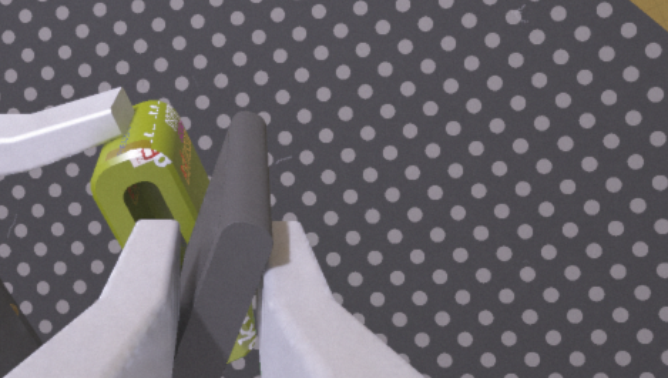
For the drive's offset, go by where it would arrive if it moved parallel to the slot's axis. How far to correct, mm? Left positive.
11.5 mm
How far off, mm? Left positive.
-11.5 mm
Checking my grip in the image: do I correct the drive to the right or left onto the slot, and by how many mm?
Left, 11.5 mm
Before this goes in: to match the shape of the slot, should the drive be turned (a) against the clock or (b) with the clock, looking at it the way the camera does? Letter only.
a
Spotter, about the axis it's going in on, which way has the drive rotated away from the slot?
Clockwise
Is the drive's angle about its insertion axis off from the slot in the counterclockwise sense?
No.
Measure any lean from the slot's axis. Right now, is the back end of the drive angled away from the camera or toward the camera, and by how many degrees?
Toward the camera, 2 degrees
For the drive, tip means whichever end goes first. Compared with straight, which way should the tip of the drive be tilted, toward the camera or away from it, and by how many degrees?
Toward the camera, 2°
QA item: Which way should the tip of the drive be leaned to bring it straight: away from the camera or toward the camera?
The tip should be leaned 2° toward the camera.
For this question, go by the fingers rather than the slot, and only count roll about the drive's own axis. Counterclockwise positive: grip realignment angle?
+17°
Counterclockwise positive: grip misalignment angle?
-17°
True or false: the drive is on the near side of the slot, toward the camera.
True
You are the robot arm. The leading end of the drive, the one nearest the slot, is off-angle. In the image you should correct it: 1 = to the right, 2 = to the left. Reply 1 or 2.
2
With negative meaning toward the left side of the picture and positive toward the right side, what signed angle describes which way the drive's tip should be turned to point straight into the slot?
-4°
